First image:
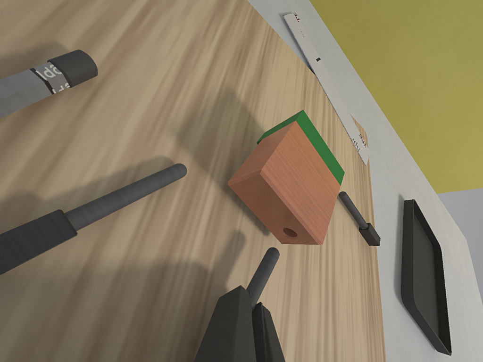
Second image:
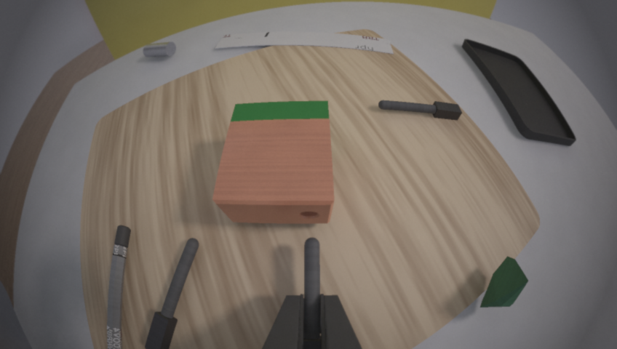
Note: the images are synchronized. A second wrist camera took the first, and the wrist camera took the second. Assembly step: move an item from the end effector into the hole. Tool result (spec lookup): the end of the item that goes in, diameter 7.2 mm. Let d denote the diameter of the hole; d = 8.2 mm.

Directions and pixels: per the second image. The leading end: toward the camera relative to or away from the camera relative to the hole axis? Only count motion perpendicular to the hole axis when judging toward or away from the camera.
away

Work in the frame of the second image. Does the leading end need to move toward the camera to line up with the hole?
yes

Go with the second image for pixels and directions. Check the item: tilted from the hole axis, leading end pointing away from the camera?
no

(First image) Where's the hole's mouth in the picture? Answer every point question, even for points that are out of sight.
(289, 233)

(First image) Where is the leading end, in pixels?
(275, 248)

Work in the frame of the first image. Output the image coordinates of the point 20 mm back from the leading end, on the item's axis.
(258, 282)

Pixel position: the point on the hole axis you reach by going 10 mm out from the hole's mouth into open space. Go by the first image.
(282, 249)

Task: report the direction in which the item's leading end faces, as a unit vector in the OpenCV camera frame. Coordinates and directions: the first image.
[0.53, -0.67, 0.53]

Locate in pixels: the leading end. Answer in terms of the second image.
(312, 237)

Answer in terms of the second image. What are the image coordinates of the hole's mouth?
(308, 215)

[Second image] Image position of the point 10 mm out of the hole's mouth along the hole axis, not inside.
(308, 236)

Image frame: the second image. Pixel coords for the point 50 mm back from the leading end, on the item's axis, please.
(311, 342)

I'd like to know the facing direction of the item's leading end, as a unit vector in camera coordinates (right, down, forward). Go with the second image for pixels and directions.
[0.00, -0.90, 0.44]

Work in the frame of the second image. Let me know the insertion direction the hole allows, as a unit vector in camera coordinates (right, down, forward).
[0.00, -0.87, 0.50]

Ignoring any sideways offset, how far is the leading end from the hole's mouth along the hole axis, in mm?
8.9 mm

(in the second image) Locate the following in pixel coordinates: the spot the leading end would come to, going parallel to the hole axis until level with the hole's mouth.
(311, 219)

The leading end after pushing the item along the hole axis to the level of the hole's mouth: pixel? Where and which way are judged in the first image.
(281, 235)
